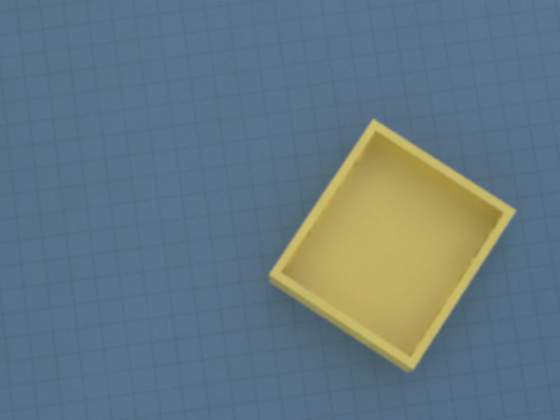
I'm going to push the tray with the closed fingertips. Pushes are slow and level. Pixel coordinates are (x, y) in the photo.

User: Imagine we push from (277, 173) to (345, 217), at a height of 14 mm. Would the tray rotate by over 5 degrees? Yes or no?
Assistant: No
